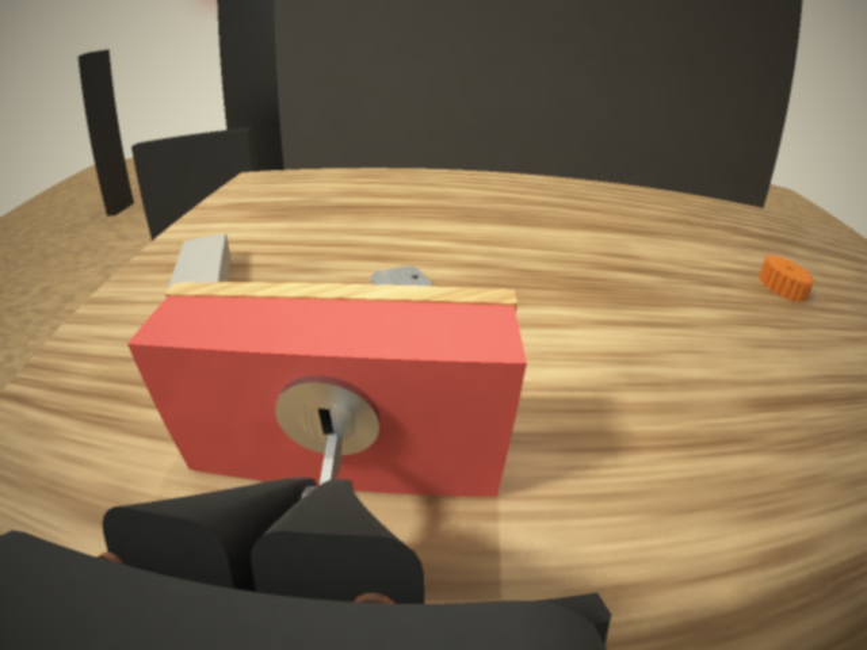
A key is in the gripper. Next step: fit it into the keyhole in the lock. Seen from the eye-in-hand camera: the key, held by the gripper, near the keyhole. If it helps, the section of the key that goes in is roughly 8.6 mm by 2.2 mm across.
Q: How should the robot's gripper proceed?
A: Tilt the key's back end 3° to the left and 2° nearer to the camera, pivoting on its tip. Shift the key 3.5 mm to the left and 4.0 mm nearer to the camera. Then guide it straight in.

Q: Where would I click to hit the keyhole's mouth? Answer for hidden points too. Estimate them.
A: [326, 422]

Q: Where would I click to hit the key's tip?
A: [337, 436]

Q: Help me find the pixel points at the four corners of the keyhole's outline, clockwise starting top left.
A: [317, 407], [329, 408], [334, 435], [323, 434]

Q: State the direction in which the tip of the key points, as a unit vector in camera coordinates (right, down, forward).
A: [-0.01, -0.62, 0.79]

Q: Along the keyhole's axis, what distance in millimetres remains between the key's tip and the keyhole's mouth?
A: 0.3 mm

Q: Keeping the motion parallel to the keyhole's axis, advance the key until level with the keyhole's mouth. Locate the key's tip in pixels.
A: [337, 435]

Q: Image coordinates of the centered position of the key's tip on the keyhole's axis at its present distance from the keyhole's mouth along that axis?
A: [326, 422]

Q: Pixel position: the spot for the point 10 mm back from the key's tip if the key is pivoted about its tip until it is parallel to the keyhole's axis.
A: [329, 468]
